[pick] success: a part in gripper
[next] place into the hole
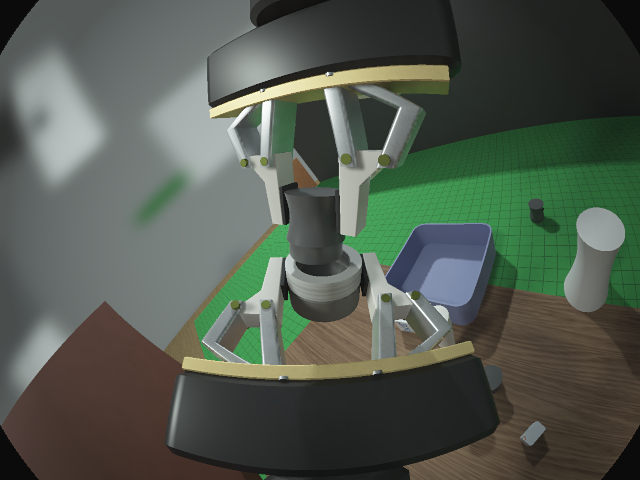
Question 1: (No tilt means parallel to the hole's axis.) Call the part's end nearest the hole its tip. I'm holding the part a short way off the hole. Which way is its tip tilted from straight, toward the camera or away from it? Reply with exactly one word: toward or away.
toward
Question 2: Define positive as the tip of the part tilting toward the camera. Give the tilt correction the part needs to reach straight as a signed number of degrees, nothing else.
-7
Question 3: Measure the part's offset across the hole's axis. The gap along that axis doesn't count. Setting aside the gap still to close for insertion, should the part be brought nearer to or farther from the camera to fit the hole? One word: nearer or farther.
nearer
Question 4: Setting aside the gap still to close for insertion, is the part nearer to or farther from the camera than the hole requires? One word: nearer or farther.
farther
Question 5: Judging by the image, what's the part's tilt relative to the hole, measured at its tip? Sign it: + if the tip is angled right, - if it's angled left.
-2°
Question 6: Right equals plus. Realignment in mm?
4 mm
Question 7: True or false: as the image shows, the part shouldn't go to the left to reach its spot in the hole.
True
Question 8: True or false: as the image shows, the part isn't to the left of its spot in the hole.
False
